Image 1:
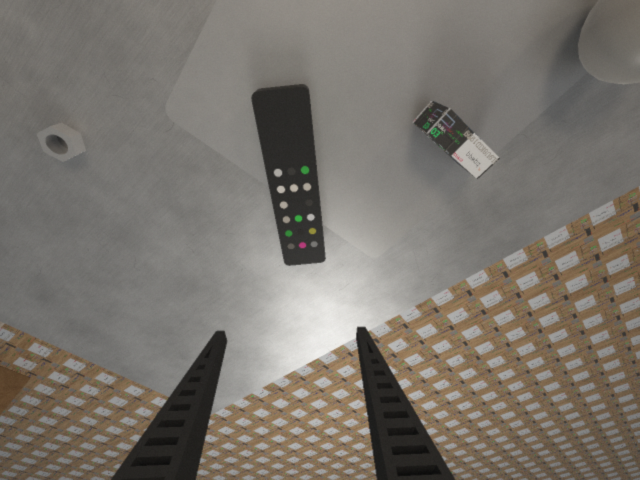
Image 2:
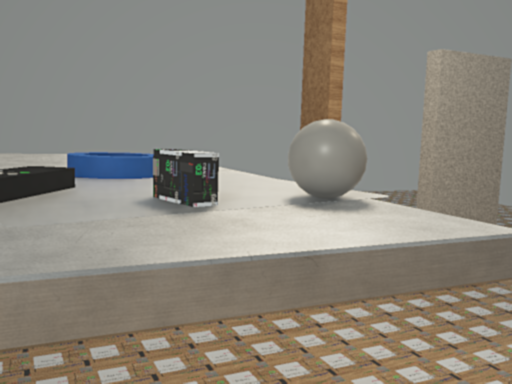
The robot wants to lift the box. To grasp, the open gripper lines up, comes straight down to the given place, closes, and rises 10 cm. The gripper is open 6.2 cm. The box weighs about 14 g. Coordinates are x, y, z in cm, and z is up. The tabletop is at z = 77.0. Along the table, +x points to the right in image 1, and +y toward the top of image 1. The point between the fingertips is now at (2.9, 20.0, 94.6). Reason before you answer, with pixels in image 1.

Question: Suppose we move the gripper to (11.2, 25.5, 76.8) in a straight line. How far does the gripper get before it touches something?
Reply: Path of the gripper's tip: (291, 333) to (390, 125)
Height above the table: 17.6 cm to -0.2 cm
After 17.4 cm, a finger hits the box at (436, 141).
Answer: About 17.4 cm
